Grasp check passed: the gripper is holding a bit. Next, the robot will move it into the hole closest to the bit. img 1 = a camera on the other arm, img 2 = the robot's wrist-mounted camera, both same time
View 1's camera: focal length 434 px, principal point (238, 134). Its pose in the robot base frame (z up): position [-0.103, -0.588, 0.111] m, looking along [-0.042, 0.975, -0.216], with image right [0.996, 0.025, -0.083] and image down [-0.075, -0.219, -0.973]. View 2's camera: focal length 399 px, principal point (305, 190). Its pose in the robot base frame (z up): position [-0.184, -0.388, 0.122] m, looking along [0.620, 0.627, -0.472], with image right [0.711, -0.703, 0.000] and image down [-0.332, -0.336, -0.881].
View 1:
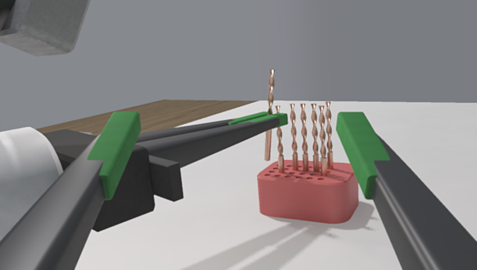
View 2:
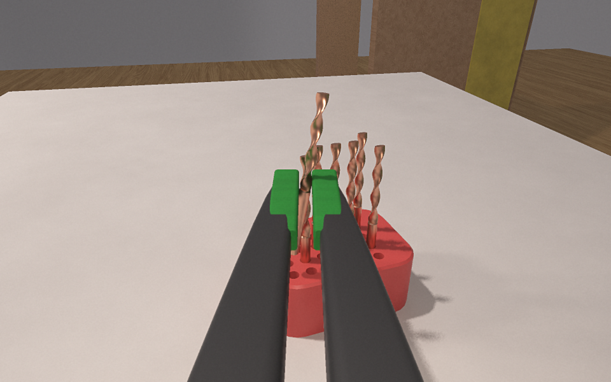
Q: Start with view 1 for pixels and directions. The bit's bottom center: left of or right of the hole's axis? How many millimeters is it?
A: Right, 0.5 mm
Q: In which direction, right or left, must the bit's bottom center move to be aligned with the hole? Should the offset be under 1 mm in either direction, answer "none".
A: none
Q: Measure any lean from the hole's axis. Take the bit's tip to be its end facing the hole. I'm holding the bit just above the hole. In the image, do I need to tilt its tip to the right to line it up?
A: Yes
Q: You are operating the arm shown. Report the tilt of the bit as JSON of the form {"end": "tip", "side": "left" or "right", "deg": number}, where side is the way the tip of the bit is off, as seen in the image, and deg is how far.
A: {"end": "tip", "side": "left", "deg": 7}
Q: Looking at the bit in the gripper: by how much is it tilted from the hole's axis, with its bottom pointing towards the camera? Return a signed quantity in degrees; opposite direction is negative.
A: -7
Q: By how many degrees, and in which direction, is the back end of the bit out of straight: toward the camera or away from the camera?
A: 7°, toward the camera
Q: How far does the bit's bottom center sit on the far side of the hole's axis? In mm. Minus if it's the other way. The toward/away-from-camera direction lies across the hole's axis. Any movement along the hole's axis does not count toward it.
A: 0.6
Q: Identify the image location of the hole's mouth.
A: (267, 174)
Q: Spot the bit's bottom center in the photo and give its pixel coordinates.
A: (267, 160)
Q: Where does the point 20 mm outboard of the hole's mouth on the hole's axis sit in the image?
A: (265, 147)
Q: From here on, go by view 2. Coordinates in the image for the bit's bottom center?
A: (293, 252)
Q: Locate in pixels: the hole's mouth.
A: (293, 275)
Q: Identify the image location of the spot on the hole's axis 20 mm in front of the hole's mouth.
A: (292, 234)
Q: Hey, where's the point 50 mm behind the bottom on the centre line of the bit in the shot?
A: (315, 134)
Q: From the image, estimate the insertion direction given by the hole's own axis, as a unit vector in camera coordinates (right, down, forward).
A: [0.00, 0.88, 0.47]
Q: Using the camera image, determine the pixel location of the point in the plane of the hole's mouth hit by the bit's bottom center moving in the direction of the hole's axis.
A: (293, 273)
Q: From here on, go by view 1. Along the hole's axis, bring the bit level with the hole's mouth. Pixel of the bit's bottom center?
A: (268, 174)
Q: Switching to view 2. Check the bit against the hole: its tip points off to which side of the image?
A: Left
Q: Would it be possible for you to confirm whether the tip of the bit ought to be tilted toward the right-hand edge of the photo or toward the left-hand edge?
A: It ought to be tilted toward the right-hand edge.
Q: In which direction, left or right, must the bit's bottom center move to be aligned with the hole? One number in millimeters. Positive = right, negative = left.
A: 0.0
